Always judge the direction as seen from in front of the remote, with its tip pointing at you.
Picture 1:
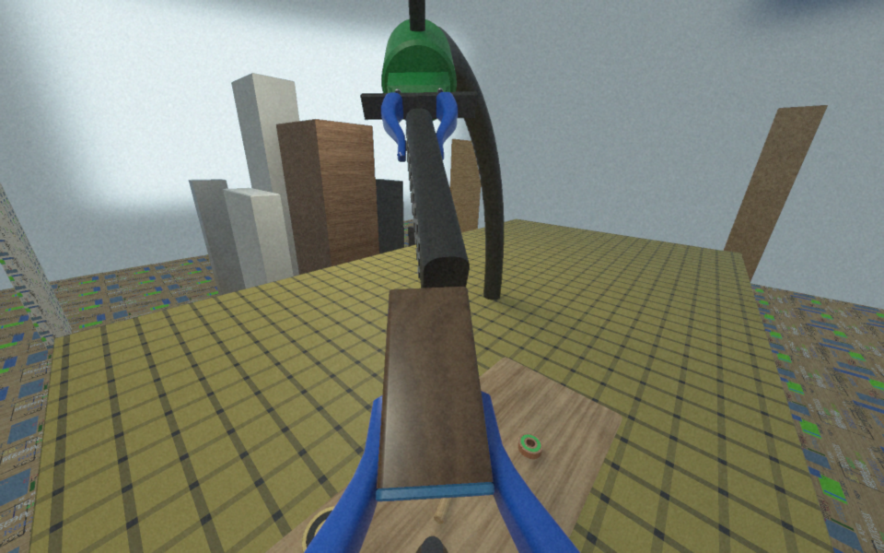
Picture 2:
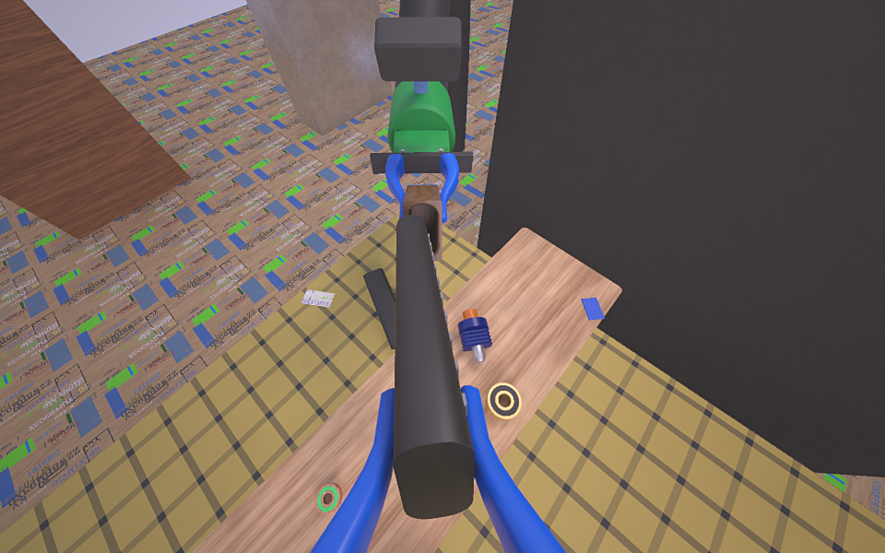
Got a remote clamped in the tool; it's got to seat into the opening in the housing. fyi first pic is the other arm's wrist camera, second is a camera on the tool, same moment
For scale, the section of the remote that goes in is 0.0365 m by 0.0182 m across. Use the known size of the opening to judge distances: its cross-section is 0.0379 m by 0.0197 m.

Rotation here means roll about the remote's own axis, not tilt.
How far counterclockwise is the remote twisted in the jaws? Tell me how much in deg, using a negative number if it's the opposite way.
-3
